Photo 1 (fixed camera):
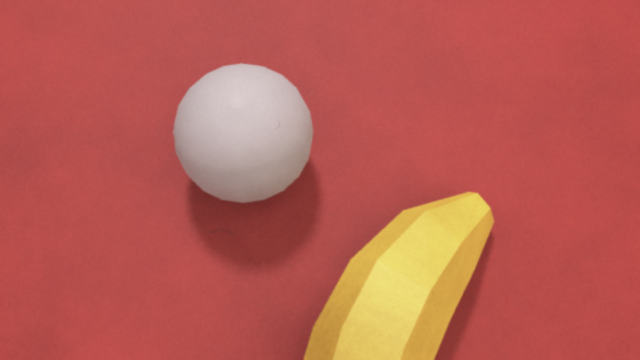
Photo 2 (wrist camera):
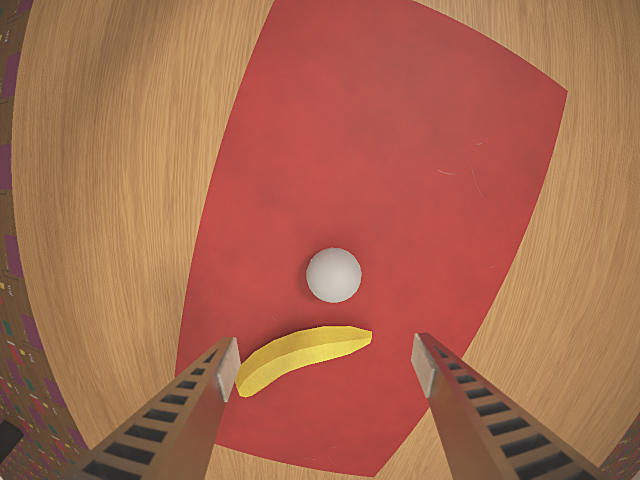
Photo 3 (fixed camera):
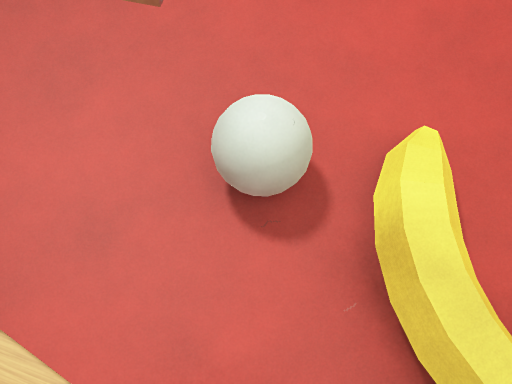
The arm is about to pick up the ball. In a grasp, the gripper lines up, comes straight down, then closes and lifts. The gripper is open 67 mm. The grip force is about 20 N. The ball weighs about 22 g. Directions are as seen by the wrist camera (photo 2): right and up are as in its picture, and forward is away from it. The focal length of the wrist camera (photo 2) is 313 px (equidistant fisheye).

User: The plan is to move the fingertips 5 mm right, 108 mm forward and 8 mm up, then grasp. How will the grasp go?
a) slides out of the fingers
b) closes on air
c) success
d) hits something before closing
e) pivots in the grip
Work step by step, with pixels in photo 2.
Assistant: Open fingertips: (282, 288) and (376, 286)
Their height above the table: 37 mm
Way in: clear.
The fingers overlap it by 5 mm from their tips.
They meet a corner or a slope.
That's too steep for friction to hold.
Answer: a

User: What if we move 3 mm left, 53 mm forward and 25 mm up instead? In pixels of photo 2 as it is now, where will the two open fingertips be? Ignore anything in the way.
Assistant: (256, 272) and (381, 270)

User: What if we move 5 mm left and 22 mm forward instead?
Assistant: (239, 333) and (387, 331)

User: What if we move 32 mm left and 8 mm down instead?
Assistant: (168, 363) and (330, 370)

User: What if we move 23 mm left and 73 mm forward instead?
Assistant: (233, 308) and (341, 308)
